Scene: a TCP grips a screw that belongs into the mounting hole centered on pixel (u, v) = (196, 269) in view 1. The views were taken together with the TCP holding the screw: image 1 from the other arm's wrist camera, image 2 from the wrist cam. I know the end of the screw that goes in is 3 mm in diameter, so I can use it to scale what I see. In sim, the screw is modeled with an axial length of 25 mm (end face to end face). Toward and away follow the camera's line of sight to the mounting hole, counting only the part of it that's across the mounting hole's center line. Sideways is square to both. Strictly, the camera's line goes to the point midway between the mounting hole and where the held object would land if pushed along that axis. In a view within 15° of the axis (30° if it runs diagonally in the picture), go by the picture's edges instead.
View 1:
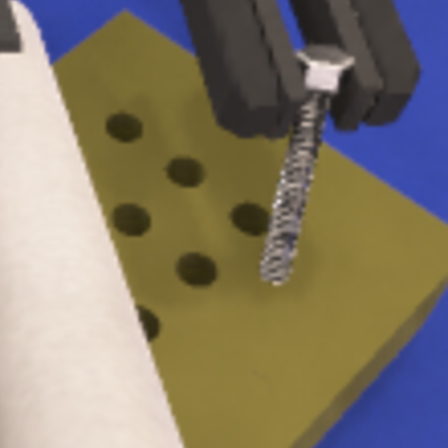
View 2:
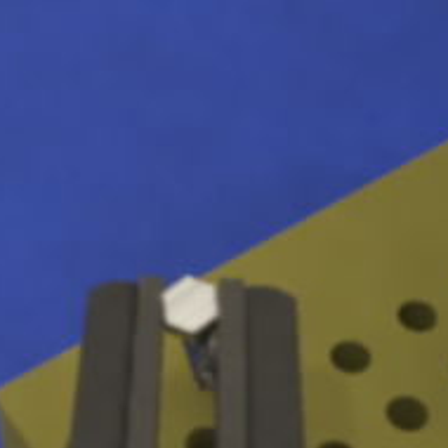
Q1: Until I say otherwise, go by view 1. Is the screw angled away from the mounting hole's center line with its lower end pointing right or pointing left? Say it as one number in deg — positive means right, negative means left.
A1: 8
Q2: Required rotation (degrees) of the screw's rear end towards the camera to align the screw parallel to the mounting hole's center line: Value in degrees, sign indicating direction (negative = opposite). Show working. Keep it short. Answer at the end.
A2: Lower end at x=273, y=276
20 mm back along its center line: x=314, y=101
If it were straight, that would be at x=328, y=153
The difference has a component of 54.3 px farther from the camera
At about 8.01 px/mm, that's 54.3 / 8.01 = 6.8 mm
Its rear end leans asin(6.8 / 20) = 20° that way, so its lower end points closer to the camera
Answer: 20
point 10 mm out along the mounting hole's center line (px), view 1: x=217, y=212
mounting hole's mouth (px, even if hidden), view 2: x=280, y=399
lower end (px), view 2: x=208, y=378
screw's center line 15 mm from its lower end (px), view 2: x=198, y=338
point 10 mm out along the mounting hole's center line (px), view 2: x=286, y=340
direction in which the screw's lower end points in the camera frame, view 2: [0.15, 0.32, 0.93]
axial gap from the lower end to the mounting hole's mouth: 0.6 mm
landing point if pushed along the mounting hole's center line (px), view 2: x=208, y=382
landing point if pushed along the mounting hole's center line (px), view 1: x=271, y=279
